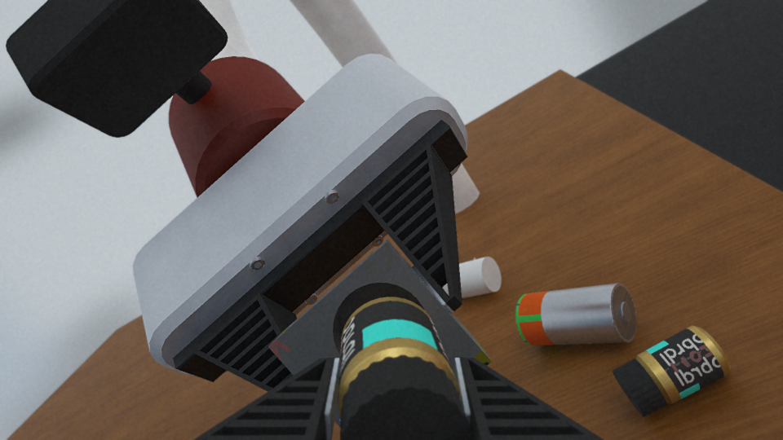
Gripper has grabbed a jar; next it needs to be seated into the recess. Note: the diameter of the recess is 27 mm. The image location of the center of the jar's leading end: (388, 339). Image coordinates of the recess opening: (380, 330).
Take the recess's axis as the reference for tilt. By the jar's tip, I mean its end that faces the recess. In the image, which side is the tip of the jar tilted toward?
Left
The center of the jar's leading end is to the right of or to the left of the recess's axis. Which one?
right
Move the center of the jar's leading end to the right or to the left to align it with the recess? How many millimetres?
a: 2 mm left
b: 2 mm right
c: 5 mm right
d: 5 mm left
a
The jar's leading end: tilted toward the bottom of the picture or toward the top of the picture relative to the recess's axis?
up
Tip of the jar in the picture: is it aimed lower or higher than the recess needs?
higher
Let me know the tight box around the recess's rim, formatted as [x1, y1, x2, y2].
[333, 282, 428, 377]
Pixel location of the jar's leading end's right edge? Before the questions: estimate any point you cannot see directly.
(428, 337)
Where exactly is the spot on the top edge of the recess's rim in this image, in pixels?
(380, 282)
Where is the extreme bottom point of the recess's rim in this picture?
(380, 378)
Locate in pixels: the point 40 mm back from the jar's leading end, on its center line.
(404, 431)
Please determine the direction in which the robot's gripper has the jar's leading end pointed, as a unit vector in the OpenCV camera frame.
[-0.08, -0.20, 0.98]
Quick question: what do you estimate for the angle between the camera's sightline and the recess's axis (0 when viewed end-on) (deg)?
14 deg
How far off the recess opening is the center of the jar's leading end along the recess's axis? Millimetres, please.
Unclear from nearly end-on: about 0 to 13 mm. A side view would settle it.
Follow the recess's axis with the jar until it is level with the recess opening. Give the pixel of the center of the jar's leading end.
(389, 331)
